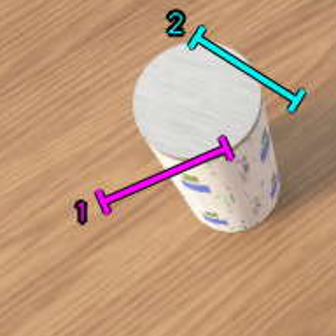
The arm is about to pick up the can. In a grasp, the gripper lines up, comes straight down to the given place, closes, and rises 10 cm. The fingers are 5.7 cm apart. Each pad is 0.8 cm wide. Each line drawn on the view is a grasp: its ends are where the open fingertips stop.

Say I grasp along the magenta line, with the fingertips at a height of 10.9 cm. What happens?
A finger hits the can on the way in.
